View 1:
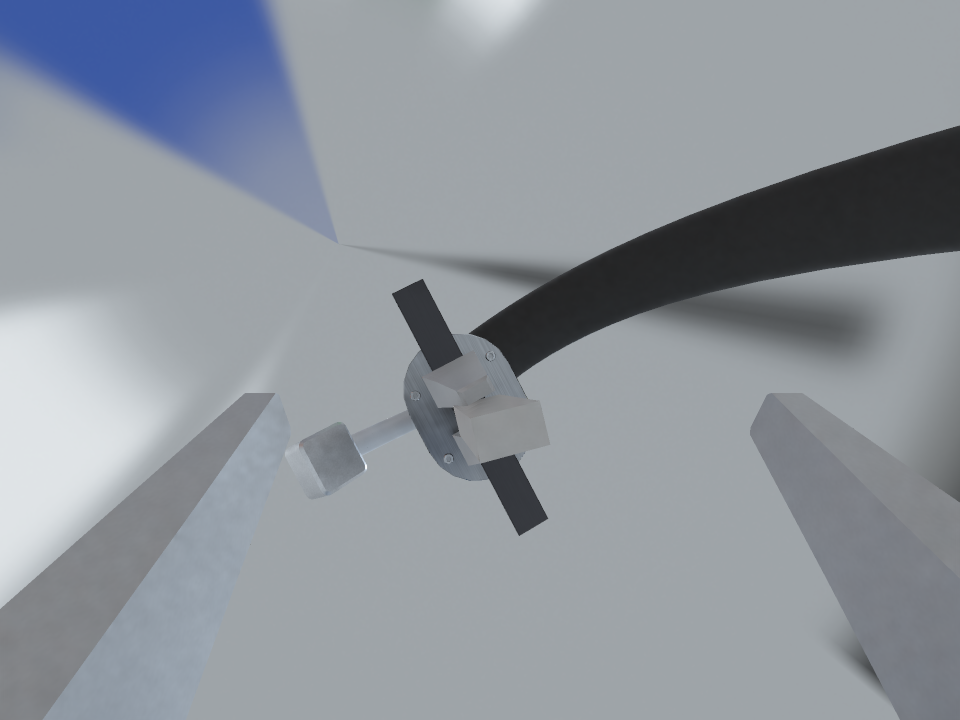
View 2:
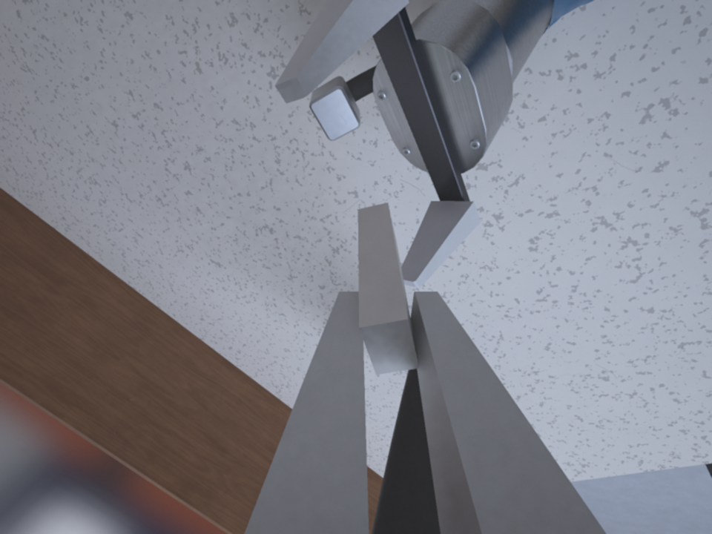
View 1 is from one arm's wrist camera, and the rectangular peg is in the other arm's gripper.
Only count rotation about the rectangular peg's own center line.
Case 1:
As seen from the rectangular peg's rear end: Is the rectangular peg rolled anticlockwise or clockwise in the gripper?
anticlockwise

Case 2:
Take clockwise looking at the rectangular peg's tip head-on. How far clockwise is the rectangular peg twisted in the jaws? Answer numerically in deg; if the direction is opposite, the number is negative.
14

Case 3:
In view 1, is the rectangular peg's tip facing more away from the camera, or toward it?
toward

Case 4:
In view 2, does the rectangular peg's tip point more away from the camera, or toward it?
away
